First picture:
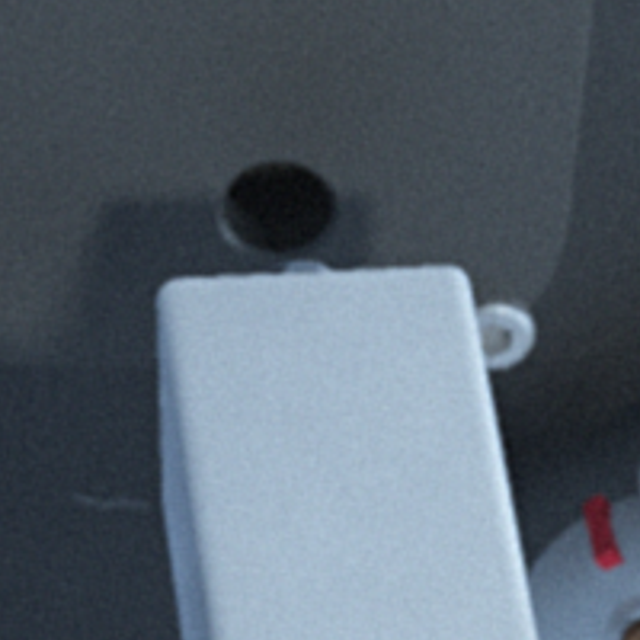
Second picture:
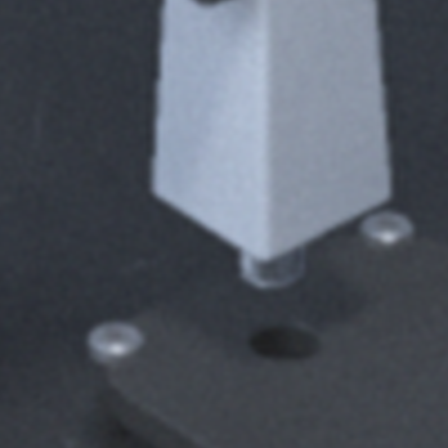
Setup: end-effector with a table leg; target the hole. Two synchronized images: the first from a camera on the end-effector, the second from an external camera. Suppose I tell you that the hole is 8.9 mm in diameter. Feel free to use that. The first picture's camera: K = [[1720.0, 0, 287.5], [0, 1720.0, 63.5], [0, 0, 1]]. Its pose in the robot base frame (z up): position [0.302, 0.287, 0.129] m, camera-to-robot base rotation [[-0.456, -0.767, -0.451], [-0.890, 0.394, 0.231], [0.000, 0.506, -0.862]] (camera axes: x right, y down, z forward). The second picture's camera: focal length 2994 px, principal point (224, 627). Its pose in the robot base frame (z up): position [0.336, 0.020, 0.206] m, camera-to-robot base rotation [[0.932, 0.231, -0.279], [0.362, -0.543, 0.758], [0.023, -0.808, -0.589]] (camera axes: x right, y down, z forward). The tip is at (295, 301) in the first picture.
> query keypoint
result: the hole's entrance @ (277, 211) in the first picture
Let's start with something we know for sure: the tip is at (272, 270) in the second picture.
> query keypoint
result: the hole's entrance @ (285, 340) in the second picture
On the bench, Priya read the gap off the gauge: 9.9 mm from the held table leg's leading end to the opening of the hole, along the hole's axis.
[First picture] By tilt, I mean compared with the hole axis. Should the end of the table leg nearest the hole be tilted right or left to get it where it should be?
right

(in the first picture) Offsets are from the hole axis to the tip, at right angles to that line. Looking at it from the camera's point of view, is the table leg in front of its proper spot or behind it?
behind

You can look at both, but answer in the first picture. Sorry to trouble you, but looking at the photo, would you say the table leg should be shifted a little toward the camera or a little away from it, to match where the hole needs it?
toward

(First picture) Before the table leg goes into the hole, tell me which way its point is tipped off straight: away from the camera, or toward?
Away

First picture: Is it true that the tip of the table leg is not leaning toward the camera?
Yes
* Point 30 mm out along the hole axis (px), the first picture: (275, 479)
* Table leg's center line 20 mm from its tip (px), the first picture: (325, 481)
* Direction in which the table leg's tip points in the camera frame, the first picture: [-0.09, -0.47, 0.88]
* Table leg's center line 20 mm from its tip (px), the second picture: (271, 129)
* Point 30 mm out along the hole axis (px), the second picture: (294, 121)
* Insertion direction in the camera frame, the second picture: [-0.02, 0.81, 0.59]
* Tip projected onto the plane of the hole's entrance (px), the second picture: (270, 340)
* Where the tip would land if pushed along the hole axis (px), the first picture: (295, 224)

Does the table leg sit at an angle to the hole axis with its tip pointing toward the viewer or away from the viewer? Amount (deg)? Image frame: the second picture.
Away, 5°
